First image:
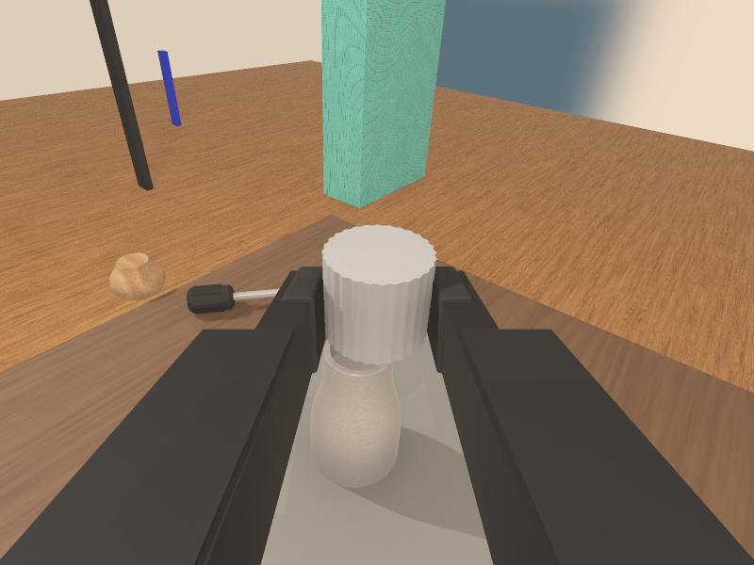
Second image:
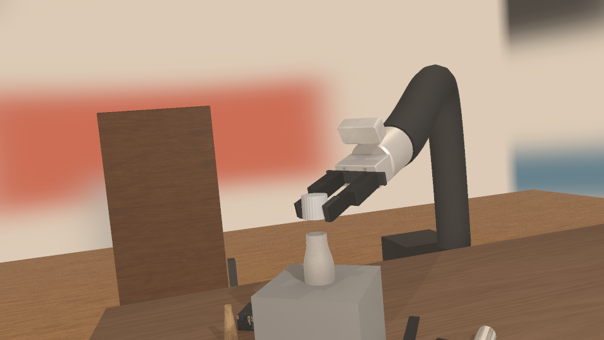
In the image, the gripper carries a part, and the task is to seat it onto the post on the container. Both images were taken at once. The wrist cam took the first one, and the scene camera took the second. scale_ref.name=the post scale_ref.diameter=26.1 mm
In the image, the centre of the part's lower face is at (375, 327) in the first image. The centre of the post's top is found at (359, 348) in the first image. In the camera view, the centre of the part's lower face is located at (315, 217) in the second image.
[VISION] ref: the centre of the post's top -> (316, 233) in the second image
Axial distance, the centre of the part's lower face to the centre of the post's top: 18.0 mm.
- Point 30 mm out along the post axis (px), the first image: (362, 281)
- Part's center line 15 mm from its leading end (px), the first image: (377, 291)
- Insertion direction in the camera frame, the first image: [-0.05, 0.82, 0.57]
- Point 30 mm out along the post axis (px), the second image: (313, 209)
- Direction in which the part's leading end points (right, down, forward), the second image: [0.07, 0.99, 0.07]
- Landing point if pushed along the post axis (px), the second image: (316, 231)
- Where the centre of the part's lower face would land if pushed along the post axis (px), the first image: (373, 367)
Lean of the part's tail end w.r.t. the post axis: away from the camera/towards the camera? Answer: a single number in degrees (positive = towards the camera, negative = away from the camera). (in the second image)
0
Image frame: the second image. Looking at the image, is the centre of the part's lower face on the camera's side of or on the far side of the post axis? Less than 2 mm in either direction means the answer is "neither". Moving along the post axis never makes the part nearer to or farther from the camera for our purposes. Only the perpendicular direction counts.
Far side
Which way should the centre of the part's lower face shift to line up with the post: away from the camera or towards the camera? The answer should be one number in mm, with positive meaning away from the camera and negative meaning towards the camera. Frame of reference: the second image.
-10.2
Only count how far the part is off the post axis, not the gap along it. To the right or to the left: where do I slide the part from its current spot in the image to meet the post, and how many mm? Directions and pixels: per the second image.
To the left, 1.3 mm
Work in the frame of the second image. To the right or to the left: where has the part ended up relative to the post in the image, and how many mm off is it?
To the right, 1.3 mm
